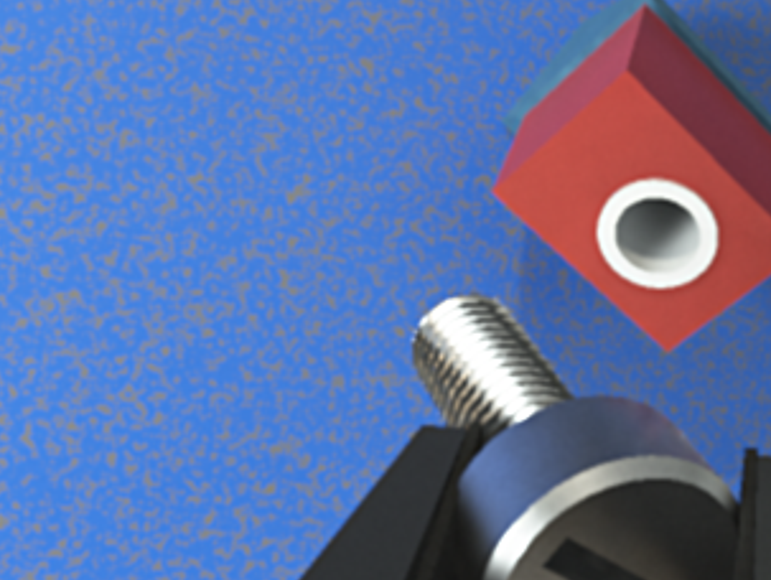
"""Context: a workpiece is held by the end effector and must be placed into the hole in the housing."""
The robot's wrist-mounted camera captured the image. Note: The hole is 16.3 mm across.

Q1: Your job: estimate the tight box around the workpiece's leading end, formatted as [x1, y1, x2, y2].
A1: [413, 296, 513, 387]
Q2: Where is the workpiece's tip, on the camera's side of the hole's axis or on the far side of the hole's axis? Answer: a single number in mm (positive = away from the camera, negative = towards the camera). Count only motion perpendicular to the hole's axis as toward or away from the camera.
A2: -6.9
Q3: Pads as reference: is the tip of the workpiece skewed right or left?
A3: left
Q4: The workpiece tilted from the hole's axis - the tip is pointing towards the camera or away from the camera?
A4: away
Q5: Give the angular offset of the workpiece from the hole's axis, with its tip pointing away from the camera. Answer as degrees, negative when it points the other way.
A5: 14
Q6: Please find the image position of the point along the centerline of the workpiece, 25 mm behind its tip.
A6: (521, 431)
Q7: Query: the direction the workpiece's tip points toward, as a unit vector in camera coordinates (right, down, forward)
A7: [-0.43, -0.46, 0.78]
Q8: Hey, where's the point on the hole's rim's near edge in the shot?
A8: (669, 198)
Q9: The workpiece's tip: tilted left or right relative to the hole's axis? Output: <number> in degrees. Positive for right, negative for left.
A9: -27
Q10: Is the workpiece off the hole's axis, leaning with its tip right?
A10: no
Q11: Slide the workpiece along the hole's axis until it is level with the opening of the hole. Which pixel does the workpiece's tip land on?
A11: (533, 164)
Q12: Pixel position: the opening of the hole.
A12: (657, 236)
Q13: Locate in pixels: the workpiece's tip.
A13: (464, 342)
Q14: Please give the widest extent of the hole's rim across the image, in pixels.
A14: 88 px
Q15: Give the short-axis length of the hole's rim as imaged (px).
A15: 76 px
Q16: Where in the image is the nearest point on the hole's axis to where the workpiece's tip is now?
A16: (622, 425)
